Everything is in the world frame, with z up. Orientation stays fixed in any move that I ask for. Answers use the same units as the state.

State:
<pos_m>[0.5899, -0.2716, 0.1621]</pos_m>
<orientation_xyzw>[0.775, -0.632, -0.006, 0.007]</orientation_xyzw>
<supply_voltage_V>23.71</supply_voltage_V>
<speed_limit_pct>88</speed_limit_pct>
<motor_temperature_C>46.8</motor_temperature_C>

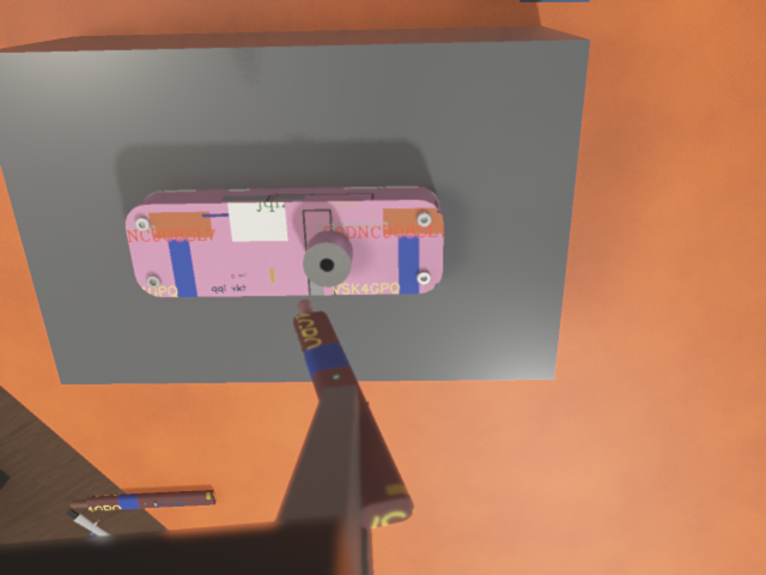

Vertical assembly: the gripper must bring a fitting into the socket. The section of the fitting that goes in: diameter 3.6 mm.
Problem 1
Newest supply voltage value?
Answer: 23.71 V

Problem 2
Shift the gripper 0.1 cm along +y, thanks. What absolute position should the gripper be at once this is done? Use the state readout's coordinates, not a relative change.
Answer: [0.5899, -0.2706, 0.1621]
